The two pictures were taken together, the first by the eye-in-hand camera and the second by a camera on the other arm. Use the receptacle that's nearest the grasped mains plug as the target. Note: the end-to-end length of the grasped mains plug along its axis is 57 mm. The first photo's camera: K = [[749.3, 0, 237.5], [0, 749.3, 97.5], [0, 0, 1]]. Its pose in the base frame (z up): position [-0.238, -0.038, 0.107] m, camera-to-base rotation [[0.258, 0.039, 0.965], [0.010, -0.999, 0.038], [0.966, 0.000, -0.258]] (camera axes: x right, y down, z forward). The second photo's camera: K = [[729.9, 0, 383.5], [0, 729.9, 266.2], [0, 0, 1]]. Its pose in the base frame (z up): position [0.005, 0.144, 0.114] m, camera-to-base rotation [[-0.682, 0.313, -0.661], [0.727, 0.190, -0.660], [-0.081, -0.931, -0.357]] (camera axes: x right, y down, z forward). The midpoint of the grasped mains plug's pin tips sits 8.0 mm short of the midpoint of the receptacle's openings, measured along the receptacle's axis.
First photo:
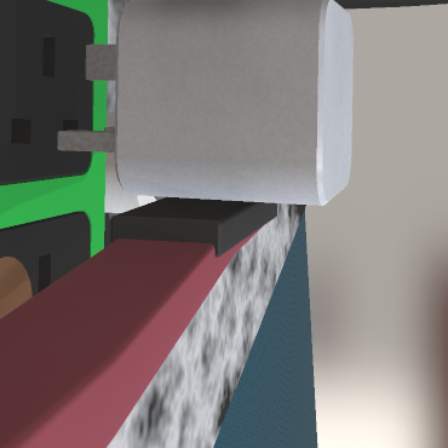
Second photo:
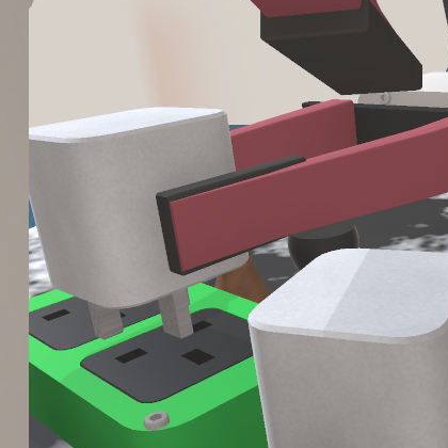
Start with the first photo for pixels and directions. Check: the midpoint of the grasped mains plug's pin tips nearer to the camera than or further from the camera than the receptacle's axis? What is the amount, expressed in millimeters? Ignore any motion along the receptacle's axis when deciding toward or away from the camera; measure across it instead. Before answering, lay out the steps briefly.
The first photo: tip at [88, 95], receptacle at [48, 89]
The second photo: tip at [163, 328], receptacle at [183, 349]
Let g be the gap along the axis, d the offset away from the first photo's camera, and s the offset downward in the first photo
s ≈ 1.5 mm
In the first photo it looks 8.8 mm out along the axis: 0.87 g + 0.49 d = 8.8
In the second photo it looks -4.0 mm across the axis (right is positive): -0.86 d - 0.5 s = -4.0
Solving: g = 8.0 mm, d = 3.8 mm
Answer: 3.8 mm further
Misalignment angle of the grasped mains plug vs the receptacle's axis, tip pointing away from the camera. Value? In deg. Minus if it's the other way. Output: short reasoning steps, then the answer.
If it were straight, the grasped mains plug would be seen about 64° from end-on
It's seen about 63° from end-on
Its tail end leans 64 - 63 = 1° nearer to the camera, so its tip points further from the camera
Answer: +1
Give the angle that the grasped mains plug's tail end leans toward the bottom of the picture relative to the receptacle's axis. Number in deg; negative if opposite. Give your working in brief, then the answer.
Tip at [88, 95]
50 mm back along its center line: [304, 99]
If it were straight, that would be at [305, 95]
The difference has a component of 3.9 px toward the bottom of the picture
At about 4.76 px/mm, that's 3.9 / 4.76 = 0.8 mm
Its tail end leans asin(0.8 / 50) = 1° that way, so its tip points toward the top of the picture
Answer: +1
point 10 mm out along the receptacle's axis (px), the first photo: [88, 89]
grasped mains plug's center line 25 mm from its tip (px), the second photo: [146, 242]
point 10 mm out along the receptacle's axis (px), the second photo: [176, 317]
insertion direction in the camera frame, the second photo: [0.08, 0.93, 0.36]
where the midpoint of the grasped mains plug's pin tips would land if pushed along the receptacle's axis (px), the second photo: [169, 353]
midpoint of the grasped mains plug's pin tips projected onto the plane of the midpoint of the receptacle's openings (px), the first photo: [56, 95]
